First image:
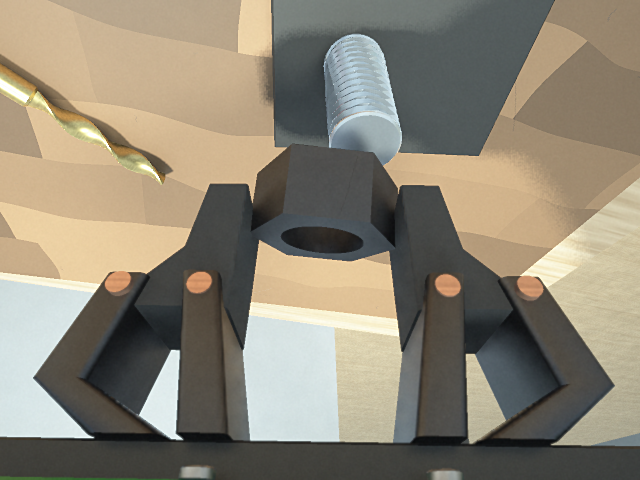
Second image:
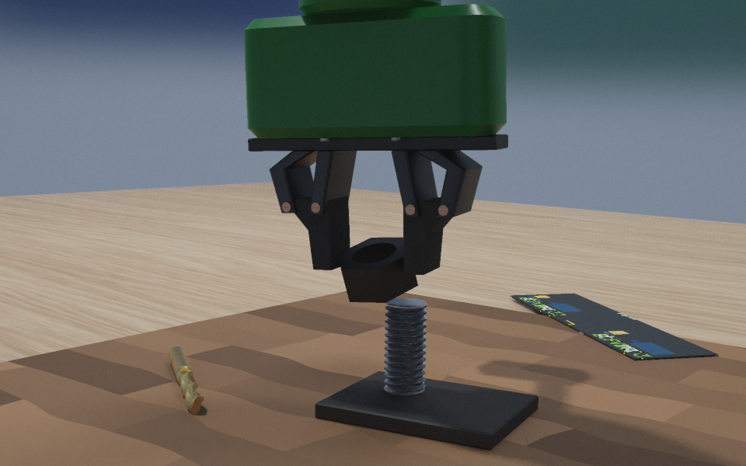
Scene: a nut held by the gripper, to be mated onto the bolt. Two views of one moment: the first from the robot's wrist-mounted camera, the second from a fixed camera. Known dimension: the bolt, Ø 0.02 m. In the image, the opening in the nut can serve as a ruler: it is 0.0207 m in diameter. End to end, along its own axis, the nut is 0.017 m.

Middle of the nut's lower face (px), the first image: (328, 179)
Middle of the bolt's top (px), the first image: (365, 144)
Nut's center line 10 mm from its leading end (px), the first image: (324, 215)
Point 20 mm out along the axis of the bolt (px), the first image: (373, 199)
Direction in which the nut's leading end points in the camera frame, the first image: [0.09, -0.95, 0.31]
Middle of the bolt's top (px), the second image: (406, 301)
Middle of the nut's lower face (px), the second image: (382, 285)
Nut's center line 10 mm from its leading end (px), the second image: (377, 266)
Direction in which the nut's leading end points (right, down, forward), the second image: [0.22, 0.90, 0.38]
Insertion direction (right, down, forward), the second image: [-0.01, 0.99, 0.12]
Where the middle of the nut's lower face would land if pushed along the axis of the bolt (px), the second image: (381, 301)
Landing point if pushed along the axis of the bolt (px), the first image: (327, 160)

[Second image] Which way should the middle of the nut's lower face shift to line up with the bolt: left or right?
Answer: Right

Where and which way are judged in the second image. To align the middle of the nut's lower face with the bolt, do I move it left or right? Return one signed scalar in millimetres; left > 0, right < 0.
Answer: -11

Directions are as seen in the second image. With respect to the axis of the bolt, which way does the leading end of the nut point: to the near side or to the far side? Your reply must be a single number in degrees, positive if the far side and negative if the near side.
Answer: 16

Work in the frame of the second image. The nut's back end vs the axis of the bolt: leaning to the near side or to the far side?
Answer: Near side

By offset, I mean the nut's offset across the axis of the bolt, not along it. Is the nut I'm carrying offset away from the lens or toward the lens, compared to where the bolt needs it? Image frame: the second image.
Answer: It's offset toward the lens.

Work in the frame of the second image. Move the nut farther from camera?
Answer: Yes

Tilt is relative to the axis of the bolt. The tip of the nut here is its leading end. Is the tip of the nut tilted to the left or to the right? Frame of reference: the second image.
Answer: The tip is tilted to the right.

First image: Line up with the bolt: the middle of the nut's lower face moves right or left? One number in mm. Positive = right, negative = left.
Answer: 11

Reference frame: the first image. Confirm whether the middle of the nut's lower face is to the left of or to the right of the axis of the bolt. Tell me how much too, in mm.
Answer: 11 mm left

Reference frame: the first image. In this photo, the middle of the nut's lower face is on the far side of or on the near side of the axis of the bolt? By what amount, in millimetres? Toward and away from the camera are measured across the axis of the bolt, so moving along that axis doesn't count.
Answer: 4 mm to the far side
